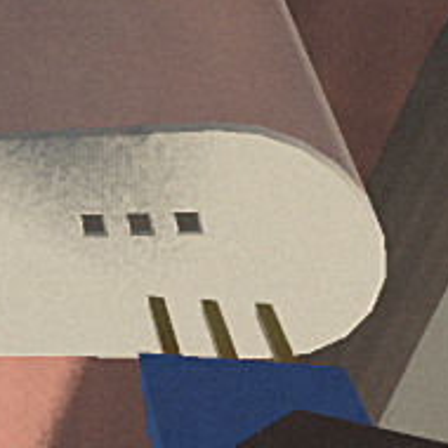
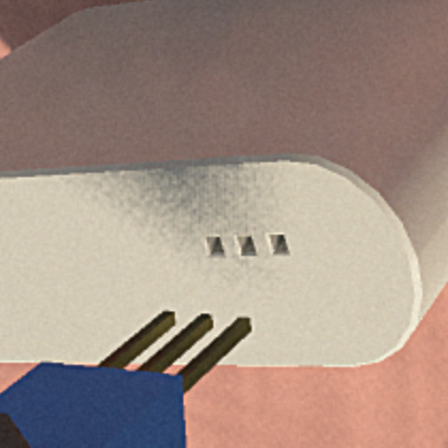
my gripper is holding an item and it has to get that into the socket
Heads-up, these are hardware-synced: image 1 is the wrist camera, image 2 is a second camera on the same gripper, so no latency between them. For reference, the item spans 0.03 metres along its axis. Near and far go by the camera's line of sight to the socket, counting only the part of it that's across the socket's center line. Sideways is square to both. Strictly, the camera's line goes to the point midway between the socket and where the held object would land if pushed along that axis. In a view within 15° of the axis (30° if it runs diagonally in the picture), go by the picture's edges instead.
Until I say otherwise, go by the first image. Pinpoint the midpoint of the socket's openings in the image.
(139, 224)
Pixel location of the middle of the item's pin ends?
(209, 307)
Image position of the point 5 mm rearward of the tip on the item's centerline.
(230, 365)
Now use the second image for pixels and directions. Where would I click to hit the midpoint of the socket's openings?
(245, 245)
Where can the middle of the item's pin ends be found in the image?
(207, 320)
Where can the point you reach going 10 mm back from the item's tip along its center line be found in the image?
(77, 434)
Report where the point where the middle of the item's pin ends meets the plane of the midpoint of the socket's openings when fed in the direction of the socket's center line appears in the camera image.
(279, 242)
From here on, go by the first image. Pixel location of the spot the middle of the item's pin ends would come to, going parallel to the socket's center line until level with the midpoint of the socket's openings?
(190, 220)
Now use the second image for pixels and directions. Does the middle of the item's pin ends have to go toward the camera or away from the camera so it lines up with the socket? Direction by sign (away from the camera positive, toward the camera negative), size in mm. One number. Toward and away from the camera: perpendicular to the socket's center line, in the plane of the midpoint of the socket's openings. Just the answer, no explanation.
2.3
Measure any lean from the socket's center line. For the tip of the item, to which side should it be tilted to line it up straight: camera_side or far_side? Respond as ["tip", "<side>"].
["tip", "camera_side"]
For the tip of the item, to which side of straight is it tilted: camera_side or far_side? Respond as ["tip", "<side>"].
["tip", "far_side"]
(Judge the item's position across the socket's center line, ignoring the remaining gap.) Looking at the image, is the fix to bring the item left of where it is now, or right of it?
The fix is to bring it left.
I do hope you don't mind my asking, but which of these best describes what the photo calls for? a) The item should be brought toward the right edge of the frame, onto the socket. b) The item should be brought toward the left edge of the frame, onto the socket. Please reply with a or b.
b
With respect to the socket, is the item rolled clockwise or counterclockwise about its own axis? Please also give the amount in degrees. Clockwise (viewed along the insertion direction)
Clockwise, 7°
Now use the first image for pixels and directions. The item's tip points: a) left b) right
a
